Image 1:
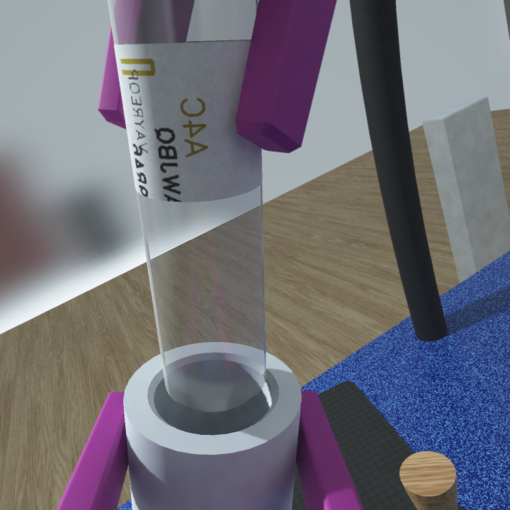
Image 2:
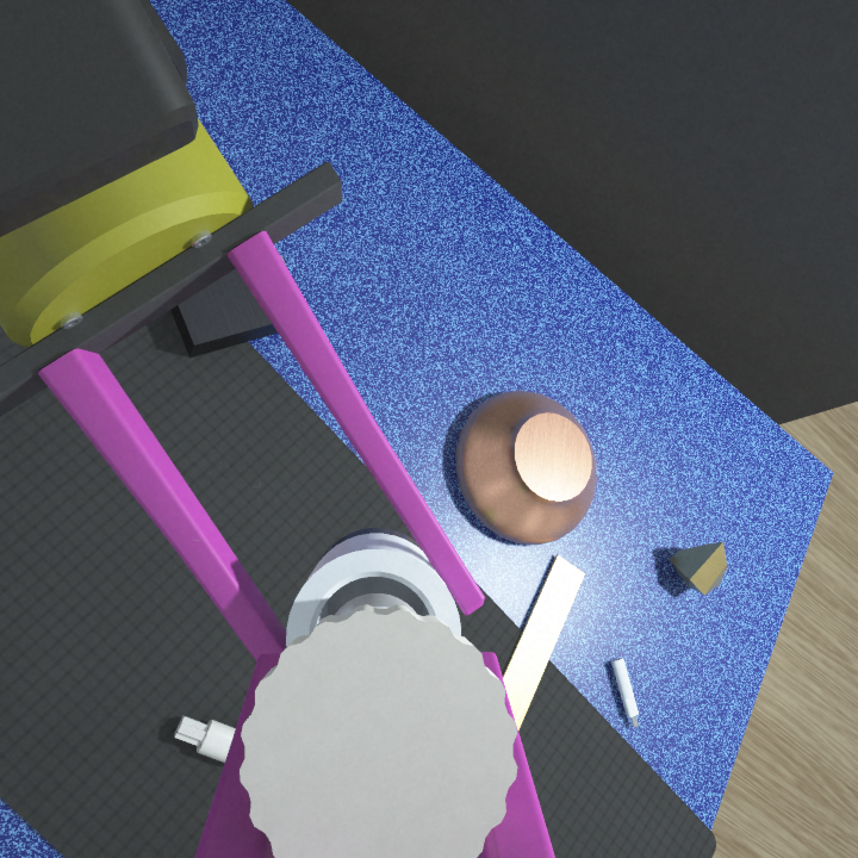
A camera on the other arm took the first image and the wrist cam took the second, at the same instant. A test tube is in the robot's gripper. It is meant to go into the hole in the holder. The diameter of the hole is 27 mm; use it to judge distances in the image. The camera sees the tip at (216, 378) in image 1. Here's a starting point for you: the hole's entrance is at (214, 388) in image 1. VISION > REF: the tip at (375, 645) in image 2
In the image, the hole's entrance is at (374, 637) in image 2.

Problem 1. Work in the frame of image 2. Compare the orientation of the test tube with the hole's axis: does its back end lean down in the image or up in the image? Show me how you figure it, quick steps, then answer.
Tip at (375, 645)
50 mm back along its center line: (377, 681)
If it were straight, that would be at (373, 717)
The difference has a component of 35.1 px up in the image
At about 6.34 px/mm, that's 35.1 / 6.34 = 5.5 mm
Its back end leans asin(5.5 / 50) = 6° that way, so its tip points down in the image
=> up
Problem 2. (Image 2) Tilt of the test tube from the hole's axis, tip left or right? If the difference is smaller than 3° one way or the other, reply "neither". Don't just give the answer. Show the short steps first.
Tip at (375, 645)
50 mm back along its center line: (377, 681)
If it were straight, that would be at (373, 717)
The difference has a component of 3.5 px right
At about 6.27 px/mm, that's 3.5 / 6.27 = 0.6 mm
Its back end leans asin(0.6 / 50) = 1° that way, so its tip points left
=> neither
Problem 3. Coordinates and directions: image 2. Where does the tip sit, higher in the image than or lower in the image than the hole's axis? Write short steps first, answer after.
Tip at (375, 645), hole at (374, 637)
Gap along the axis ≈ 1.7 mm
Pushed straight in, it lands at (375, 643)
Its miss has a component of 6.3 px down in the image
Scale that way ≈ 4.45 px/mm
Offset = 6.3 / 4.45 = 1.4 mm
=> lower
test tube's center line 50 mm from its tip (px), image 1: (198, 162)
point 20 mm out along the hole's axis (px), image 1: (214, 309)
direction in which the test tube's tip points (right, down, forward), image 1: [0.03, 0.90, 0.44]
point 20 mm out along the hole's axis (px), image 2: (373, 659)
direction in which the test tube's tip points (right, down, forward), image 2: [-0.07, 0.15, 0.99]
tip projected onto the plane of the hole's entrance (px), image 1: (216, 384)
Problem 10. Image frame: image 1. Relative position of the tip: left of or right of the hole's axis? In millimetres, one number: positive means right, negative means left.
0.5
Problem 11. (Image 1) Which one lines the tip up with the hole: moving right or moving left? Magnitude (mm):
left, 0.5 mm
